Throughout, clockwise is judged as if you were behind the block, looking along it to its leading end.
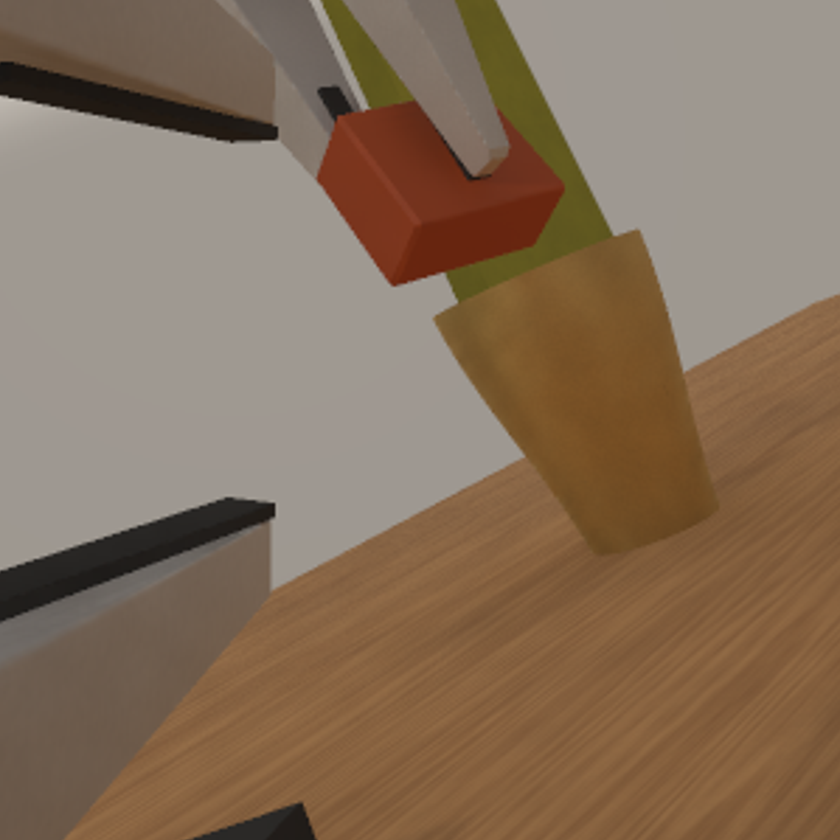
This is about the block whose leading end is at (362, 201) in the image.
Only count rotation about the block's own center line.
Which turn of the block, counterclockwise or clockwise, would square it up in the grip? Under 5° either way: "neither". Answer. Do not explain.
counterclockwise
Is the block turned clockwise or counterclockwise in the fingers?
clockwise
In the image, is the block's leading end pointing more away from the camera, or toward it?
toward
